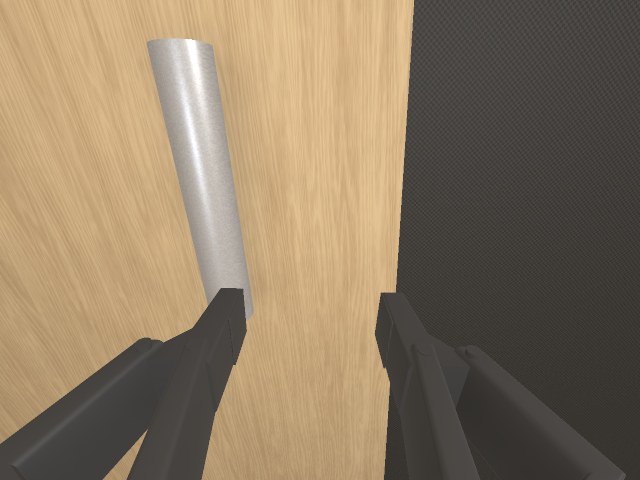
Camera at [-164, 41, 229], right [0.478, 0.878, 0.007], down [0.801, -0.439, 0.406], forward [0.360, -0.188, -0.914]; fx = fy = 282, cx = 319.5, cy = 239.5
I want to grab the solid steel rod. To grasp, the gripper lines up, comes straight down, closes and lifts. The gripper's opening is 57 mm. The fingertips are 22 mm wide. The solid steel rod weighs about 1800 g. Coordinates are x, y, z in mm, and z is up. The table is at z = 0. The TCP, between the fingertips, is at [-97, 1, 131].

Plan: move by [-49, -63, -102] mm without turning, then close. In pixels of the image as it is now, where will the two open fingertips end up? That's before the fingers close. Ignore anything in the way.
[168, 208] and [246, 211]

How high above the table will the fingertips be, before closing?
29 mm

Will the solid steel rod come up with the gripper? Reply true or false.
false
